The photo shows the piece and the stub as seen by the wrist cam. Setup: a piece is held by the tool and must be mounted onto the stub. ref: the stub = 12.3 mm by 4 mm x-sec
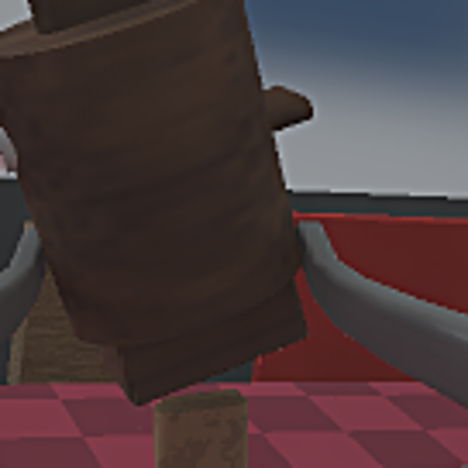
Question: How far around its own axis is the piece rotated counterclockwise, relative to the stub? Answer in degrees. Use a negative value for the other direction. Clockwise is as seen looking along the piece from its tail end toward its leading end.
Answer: 1
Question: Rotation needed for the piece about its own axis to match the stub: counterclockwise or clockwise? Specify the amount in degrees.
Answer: 1° clockwise
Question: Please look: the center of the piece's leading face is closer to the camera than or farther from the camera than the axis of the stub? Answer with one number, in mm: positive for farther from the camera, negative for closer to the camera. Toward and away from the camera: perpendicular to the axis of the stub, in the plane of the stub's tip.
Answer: -1.8
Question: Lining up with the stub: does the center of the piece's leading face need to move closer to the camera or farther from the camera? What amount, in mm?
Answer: 1.8 mm farther
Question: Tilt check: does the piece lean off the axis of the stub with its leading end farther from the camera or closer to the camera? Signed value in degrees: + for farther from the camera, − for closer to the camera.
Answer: 5
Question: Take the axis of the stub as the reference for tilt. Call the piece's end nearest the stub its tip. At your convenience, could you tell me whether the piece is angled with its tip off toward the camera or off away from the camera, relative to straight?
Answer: Away
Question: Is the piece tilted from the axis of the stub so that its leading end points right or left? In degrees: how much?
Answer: 14° right
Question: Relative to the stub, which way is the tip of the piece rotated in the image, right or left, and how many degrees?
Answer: Right, 14 degrees
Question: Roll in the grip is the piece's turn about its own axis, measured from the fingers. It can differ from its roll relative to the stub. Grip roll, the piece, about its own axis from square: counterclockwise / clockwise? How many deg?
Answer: 18° counterclockwise
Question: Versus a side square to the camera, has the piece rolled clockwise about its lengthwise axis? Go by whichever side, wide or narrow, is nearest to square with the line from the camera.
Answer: no
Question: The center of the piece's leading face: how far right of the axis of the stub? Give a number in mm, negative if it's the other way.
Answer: 0.6
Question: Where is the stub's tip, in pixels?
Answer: (200, 396)
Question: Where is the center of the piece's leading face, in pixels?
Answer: (204, 350)
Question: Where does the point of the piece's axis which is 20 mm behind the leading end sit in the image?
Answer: (162, 204)
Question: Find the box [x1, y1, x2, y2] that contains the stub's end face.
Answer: [161, 389, 239, 403]
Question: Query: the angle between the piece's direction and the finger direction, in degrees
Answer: 84
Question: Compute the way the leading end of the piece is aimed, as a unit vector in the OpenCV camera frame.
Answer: [0.27, 0.93, 0.23]
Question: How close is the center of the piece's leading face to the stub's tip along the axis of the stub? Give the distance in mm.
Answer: 6.7 mm
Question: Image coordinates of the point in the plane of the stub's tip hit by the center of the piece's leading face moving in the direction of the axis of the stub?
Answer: (205, 401)
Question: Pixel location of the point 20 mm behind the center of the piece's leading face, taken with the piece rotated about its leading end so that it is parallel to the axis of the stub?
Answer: (203, 194)
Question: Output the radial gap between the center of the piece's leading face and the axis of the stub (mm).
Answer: 1.9
